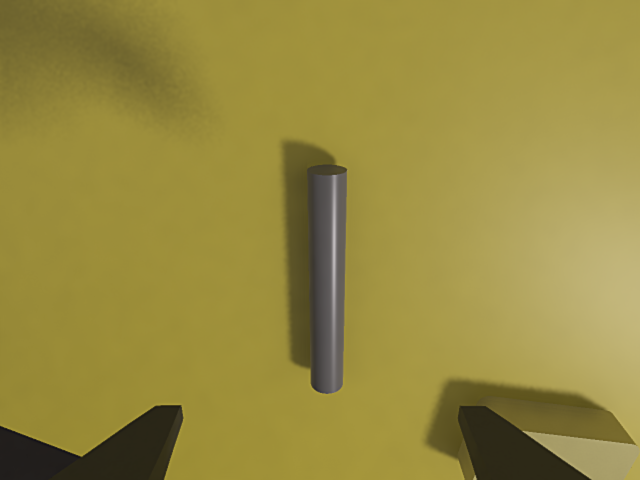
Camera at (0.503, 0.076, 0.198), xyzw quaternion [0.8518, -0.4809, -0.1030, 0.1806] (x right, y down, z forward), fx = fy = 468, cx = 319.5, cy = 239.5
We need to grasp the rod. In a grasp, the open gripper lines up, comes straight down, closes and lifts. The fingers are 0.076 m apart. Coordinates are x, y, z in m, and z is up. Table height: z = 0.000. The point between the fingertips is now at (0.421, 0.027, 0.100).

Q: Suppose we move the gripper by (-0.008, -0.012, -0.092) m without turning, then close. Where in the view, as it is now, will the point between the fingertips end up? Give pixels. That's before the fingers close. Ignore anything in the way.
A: (334, 286)

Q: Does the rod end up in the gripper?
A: Yes
